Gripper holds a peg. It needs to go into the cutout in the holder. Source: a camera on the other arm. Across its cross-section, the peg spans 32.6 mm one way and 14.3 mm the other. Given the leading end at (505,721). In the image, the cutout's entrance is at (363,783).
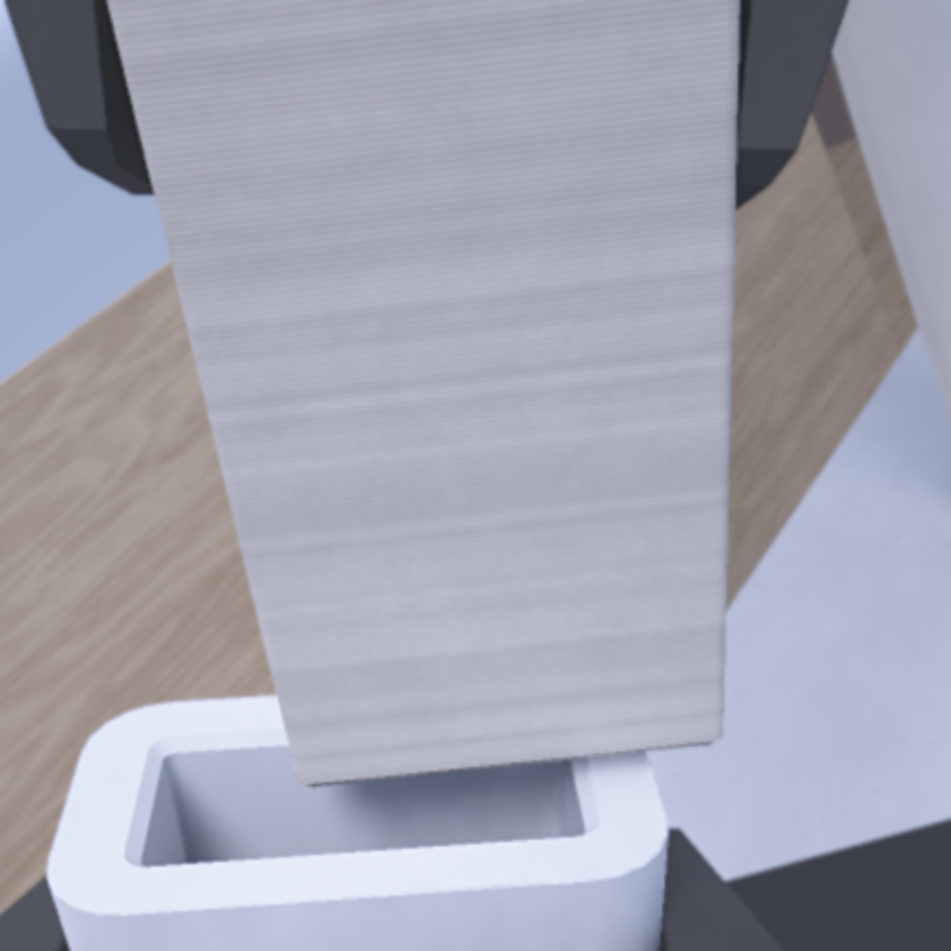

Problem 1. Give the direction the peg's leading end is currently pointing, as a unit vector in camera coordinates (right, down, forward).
[0.10, 0.78, 0.62]
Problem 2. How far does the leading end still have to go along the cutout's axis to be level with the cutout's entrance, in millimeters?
1.3 mm
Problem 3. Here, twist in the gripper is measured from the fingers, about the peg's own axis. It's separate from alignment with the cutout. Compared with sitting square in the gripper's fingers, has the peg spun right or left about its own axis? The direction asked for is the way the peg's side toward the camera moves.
right
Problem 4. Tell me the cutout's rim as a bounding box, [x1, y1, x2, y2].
[135, 716, 587, 859]
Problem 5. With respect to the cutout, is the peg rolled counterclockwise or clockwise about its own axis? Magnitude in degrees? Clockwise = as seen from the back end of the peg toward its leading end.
2° clockwise
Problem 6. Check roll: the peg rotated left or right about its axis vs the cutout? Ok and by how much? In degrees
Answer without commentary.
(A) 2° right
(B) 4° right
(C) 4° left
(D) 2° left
D
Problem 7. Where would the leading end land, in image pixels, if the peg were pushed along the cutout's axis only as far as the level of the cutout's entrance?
(506,735)
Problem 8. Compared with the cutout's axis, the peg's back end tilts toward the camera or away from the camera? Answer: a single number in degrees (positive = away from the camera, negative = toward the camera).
0
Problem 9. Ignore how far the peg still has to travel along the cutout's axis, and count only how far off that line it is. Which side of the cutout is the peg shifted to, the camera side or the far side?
The far side, 5.3 mm.
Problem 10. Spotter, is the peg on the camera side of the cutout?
No
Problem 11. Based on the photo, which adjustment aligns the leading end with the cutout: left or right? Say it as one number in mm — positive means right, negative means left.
-11.5
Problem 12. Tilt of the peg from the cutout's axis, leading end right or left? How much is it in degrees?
4° right
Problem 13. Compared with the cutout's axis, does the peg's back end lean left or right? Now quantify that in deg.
4° left
